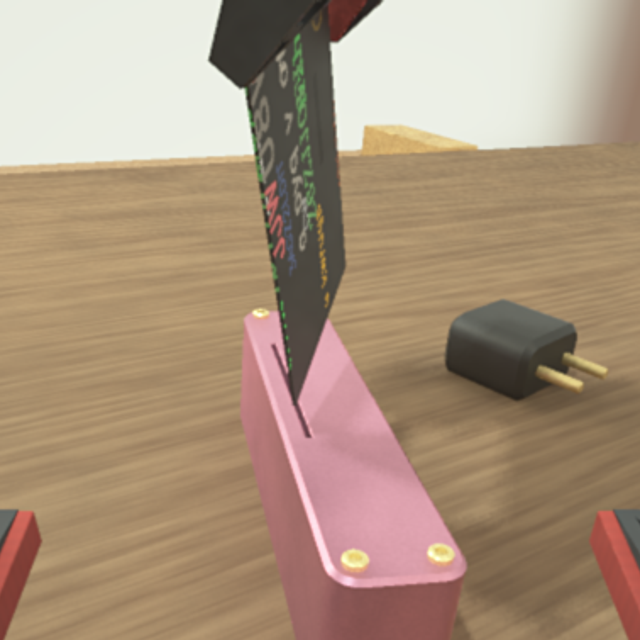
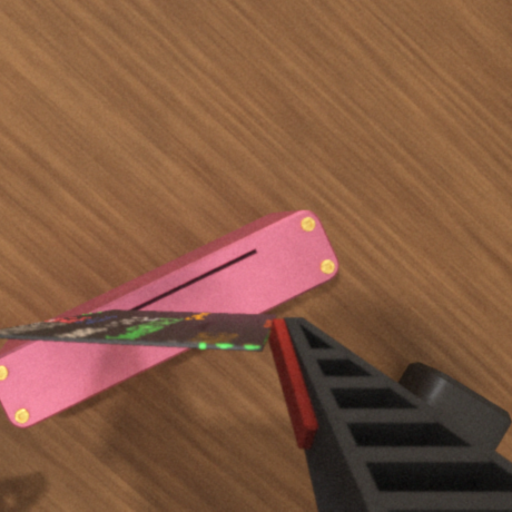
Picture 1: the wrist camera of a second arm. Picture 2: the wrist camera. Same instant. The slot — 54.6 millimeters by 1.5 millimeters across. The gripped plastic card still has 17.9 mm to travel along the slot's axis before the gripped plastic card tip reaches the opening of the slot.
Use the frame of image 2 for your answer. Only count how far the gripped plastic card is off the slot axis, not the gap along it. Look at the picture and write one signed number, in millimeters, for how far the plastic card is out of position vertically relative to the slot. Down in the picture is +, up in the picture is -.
+7.8 mm
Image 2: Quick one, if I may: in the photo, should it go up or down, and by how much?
Up, 7.8 mm
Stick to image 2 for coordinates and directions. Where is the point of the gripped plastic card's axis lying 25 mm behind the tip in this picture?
(176, 318)
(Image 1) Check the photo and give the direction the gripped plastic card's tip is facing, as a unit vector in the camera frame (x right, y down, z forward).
[0.09, 0.69, 0.72]
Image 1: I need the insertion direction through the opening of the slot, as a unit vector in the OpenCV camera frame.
[-0.08, 0.88, 0.47]
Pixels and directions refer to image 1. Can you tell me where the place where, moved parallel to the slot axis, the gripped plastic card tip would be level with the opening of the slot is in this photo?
(315, 393)
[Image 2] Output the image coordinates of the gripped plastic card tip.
(191, 313)
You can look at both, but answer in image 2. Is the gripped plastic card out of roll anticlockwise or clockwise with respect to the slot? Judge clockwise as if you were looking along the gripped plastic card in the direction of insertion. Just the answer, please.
Clockwise
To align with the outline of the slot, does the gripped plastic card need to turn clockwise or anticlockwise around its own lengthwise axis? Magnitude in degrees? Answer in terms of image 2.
26° anticlockwise
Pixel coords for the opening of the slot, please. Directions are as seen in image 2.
(188, 283)
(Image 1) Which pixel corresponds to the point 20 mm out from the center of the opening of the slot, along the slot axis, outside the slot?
(294, 315)
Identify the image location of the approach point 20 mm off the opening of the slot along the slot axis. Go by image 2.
(198, 290)
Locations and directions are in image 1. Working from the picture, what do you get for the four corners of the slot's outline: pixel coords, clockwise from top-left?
(271, 344), (276, 344), (312, 435), (305, 435)
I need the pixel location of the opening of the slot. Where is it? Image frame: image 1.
(289, 384)
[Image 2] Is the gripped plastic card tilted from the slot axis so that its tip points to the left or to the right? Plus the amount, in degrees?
20° right
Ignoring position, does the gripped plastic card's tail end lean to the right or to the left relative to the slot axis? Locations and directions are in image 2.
Left
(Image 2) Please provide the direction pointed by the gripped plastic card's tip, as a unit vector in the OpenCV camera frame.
[0.28, 0.06, 0.96]
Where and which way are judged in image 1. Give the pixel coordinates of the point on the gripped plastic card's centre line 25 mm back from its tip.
(313, 247)
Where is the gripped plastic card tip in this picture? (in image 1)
(321, 330)
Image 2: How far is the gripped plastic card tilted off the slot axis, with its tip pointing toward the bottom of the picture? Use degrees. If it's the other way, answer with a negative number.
5
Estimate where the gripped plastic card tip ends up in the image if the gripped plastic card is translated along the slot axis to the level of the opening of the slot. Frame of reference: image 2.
(182, 305)
